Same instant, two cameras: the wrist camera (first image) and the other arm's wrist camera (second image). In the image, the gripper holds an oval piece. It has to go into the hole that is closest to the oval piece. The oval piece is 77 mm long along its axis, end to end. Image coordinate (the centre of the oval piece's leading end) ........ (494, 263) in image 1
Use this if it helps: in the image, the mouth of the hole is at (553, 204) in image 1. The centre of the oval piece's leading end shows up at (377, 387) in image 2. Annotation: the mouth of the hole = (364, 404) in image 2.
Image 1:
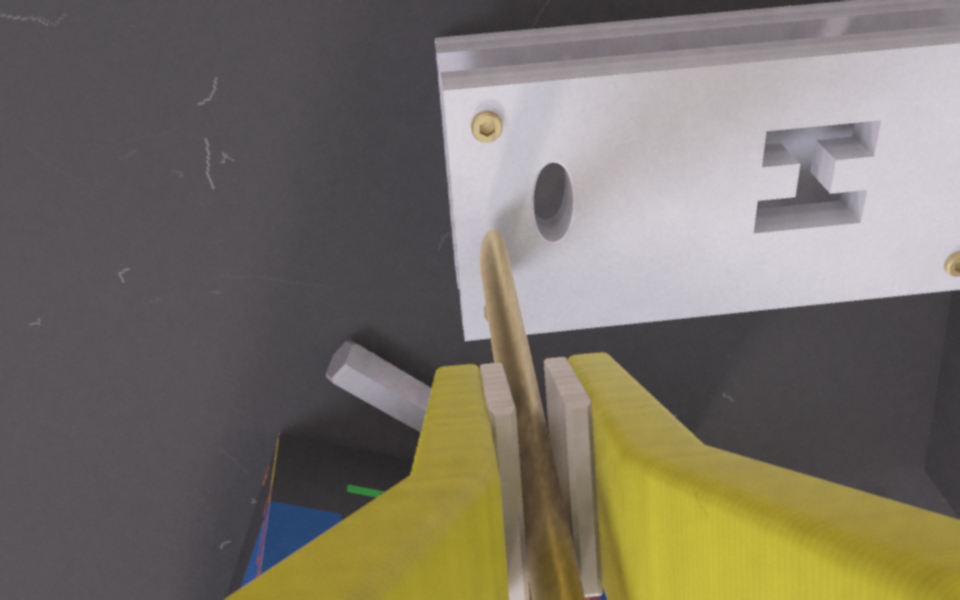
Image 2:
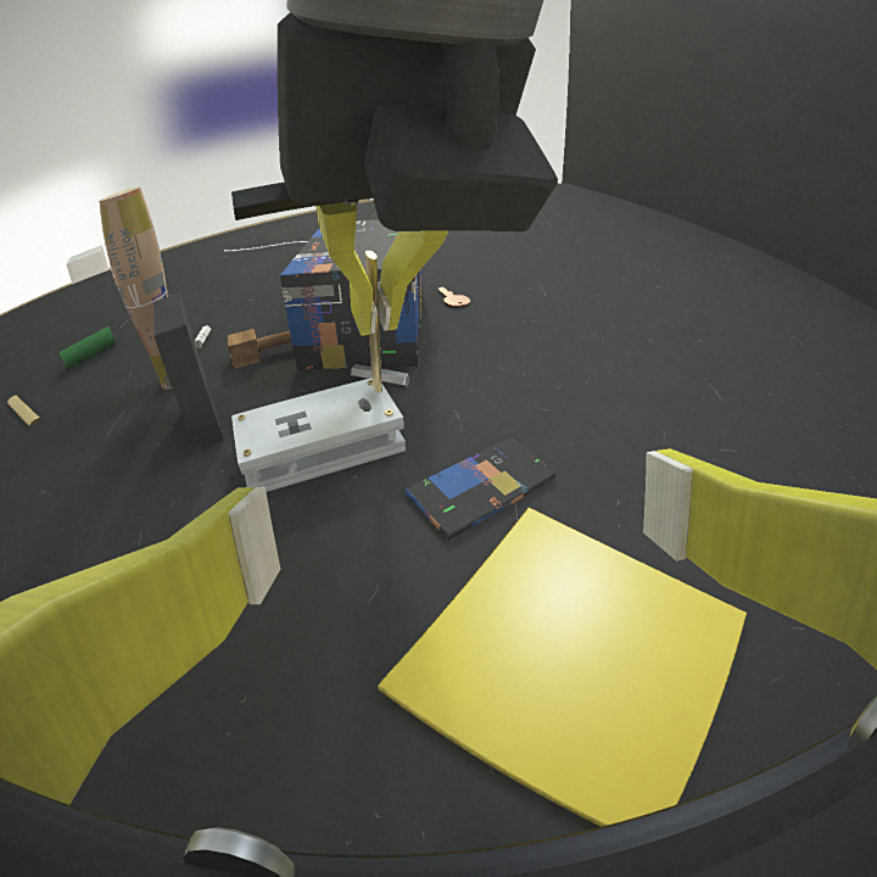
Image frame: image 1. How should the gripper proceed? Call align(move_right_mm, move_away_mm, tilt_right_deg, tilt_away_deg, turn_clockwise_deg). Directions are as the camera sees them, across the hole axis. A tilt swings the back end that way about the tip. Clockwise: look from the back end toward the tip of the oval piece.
align(10.8, -4.7, 0, 5, -1)
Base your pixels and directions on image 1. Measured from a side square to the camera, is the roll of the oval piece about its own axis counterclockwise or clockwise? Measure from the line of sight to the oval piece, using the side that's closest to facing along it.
clockwise
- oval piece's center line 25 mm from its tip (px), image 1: (511, 356)
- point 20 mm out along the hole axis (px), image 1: (578, 276)
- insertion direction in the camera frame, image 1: [-0.09, -0.55, 0.83]
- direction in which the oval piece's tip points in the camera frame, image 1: [-0.07, -0.49, 0.87]
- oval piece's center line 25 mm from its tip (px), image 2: (375, 348)
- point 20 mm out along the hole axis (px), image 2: (360, 372)
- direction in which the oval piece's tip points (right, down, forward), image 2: [-0.04, 0.72, 0.69]
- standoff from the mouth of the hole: 4.1 mm
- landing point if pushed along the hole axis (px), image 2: (377, 393)
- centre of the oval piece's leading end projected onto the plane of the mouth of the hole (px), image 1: (491, 250)
